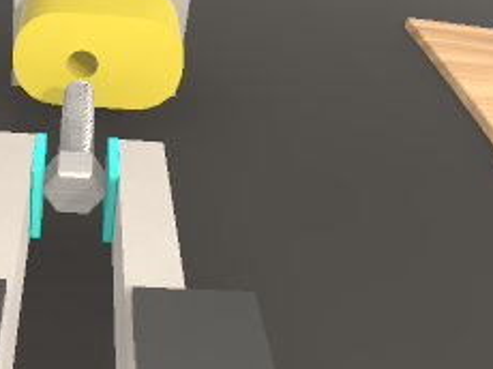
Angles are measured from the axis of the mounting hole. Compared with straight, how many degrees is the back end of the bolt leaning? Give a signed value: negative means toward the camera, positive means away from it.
+6.0°

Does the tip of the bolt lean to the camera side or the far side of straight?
It leans to the camera side, by 6.0°.

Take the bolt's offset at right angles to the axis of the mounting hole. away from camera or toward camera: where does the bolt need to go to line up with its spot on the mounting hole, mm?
toward camera, 2.6 mm

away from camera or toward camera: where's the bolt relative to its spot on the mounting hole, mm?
away from camera, 2.6 mm

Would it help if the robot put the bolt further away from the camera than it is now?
No
